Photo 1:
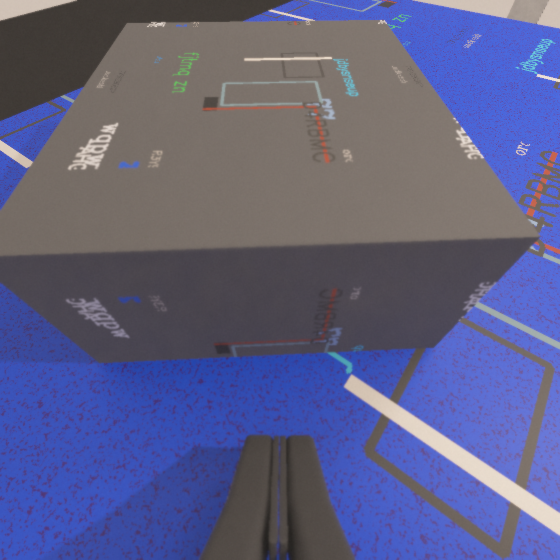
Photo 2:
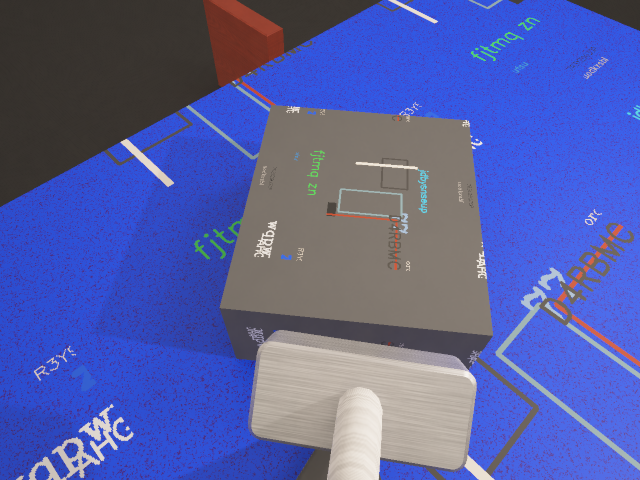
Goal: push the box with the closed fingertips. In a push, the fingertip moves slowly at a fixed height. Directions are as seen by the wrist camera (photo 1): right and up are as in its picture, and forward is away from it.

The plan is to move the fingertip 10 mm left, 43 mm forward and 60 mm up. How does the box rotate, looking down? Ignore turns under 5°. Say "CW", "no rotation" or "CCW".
no rotation
